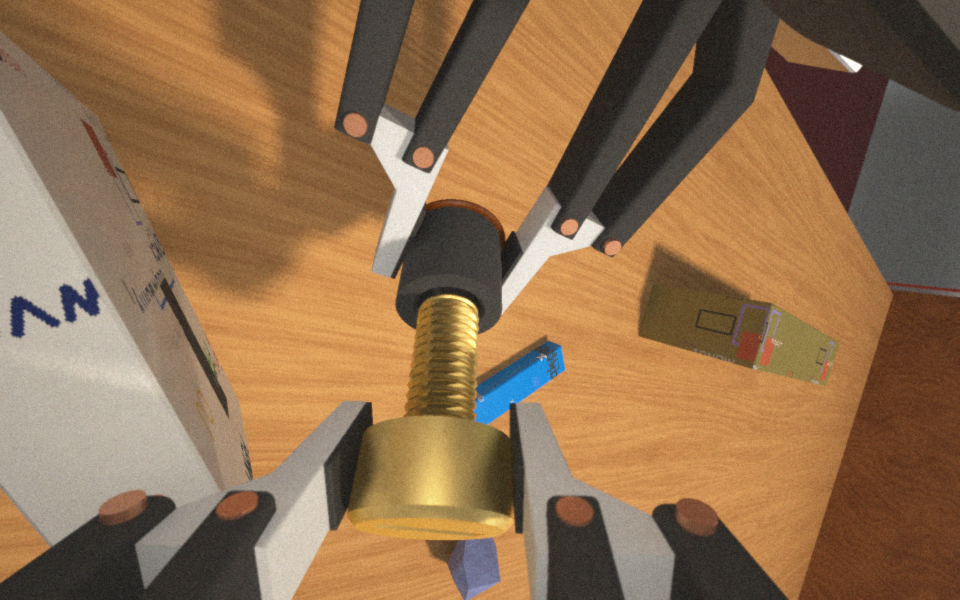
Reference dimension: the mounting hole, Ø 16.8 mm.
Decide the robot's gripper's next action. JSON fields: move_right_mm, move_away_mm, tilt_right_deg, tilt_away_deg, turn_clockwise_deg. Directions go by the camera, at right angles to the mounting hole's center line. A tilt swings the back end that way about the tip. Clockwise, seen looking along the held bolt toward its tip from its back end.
{"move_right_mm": 0.0, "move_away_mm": -0.3, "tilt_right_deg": 0, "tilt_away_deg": 0, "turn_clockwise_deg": 0}
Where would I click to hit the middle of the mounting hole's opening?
[449, 309]
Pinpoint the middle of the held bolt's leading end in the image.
[449, 311]
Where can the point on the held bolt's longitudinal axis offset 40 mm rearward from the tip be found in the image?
[435, 473]
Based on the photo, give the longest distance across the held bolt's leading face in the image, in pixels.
55 px
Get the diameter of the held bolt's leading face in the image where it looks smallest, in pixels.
33 px
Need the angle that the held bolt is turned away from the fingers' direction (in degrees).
40.2°
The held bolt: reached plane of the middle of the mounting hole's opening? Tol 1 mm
yes
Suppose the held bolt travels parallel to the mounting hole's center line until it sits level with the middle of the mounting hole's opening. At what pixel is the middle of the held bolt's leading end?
[449, 310]
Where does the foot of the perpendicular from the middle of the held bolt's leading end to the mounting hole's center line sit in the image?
[449, 310]
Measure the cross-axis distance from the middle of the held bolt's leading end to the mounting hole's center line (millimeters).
0 mm
